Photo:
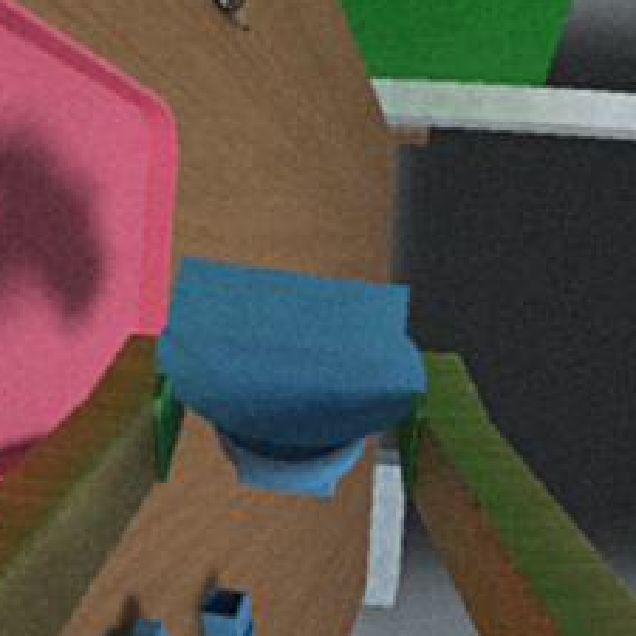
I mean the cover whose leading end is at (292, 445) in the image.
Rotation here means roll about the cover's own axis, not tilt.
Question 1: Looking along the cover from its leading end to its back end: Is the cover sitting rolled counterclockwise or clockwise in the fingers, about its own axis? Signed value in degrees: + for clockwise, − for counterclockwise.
-5
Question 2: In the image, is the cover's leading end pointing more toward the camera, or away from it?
Away
